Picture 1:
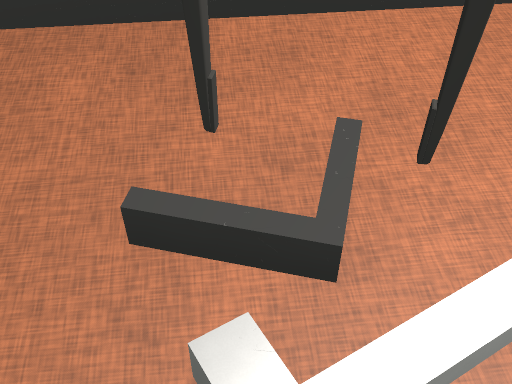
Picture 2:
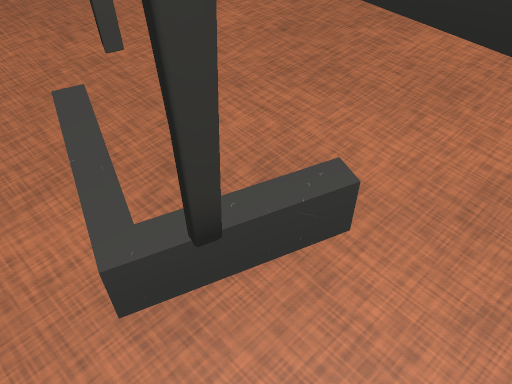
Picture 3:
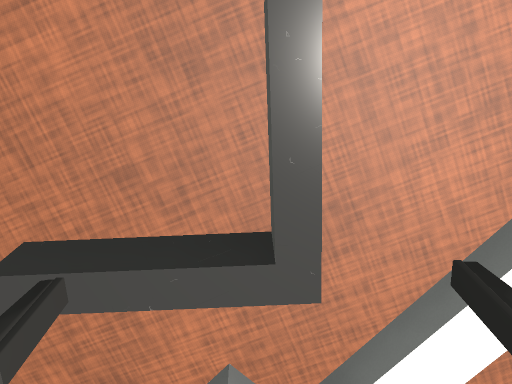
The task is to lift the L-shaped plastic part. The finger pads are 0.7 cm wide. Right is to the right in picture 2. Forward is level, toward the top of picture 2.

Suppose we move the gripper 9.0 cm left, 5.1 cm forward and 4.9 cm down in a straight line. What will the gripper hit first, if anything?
Nothing
